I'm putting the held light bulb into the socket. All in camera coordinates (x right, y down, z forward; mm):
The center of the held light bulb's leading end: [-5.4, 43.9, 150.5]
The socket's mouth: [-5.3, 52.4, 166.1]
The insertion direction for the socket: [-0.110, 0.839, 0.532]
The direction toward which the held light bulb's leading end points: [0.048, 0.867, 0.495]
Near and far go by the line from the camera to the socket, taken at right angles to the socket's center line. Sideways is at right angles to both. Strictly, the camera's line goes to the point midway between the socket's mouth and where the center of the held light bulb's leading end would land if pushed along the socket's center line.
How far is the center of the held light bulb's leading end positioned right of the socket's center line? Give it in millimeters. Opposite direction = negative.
-1.1
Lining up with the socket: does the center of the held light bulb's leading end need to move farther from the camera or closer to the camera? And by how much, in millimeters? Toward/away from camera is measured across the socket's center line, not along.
8.8 mm farther
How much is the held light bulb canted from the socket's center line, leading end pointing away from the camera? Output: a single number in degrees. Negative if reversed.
-2
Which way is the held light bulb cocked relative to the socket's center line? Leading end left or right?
Right
